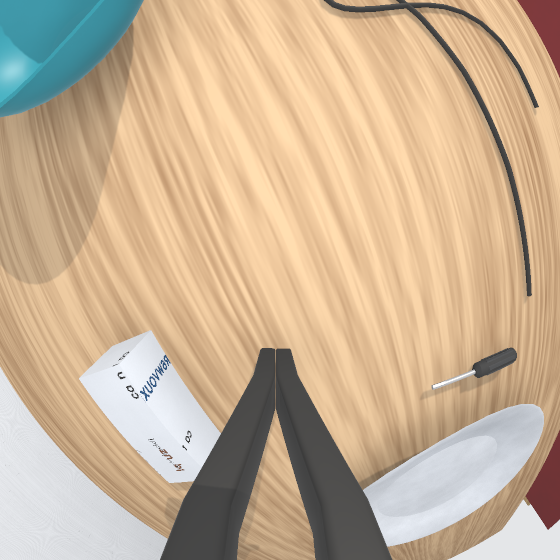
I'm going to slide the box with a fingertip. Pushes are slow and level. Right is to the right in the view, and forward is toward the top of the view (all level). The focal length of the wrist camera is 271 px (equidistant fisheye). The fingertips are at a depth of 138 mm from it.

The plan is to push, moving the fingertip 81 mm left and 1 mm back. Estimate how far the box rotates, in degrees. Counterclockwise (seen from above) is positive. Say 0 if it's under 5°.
34
